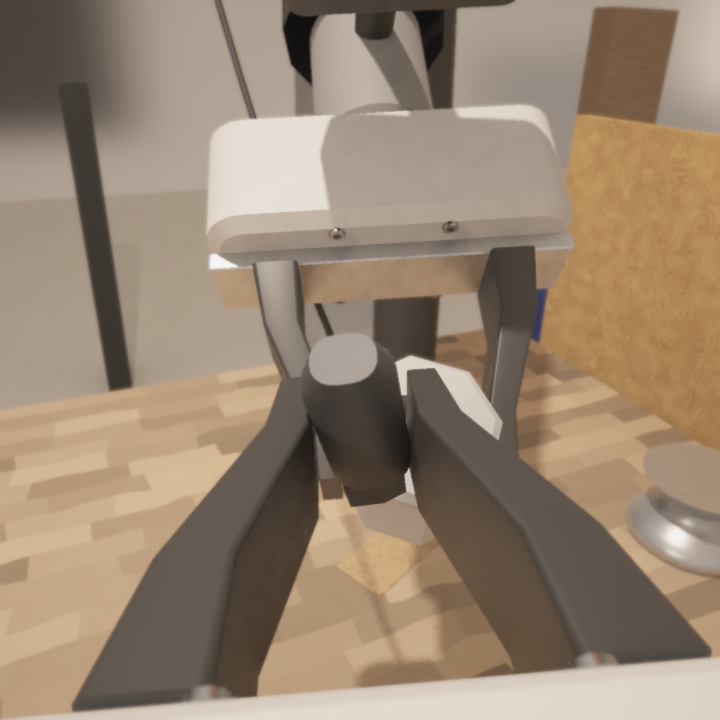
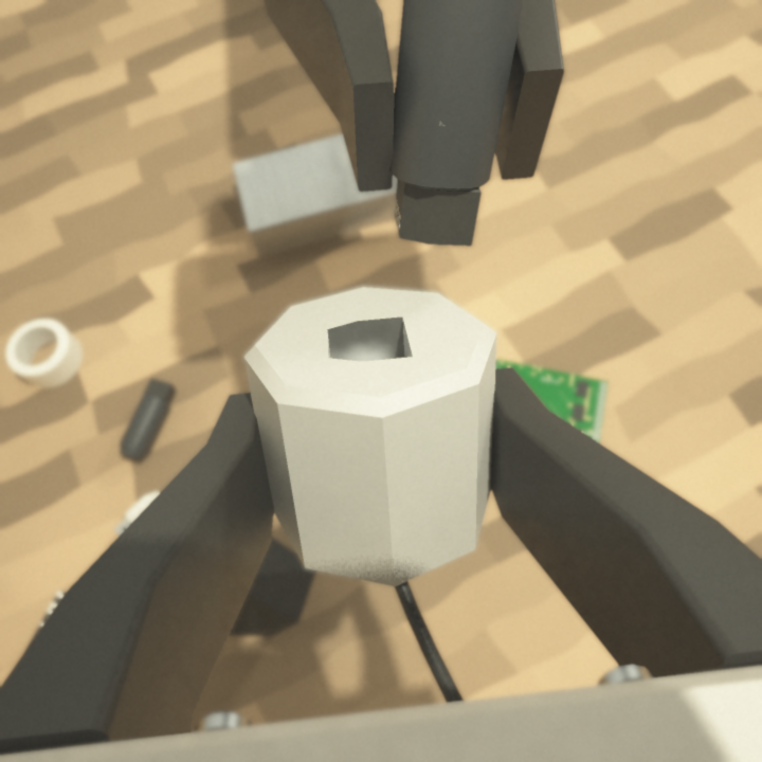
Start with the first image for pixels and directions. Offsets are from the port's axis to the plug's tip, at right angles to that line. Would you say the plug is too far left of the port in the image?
Yes

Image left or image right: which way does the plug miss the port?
Image left

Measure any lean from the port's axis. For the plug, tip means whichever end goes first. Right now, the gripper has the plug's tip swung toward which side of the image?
Right

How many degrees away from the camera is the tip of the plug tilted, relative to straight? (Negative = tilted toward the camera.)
-5°

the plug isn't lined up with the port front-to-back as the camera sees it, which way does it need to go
back, away from the camera

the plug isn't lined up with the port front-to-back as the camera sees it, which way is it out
forward, toward the camera

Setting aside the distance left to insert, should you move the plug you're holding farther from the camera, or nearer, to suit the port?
Farther
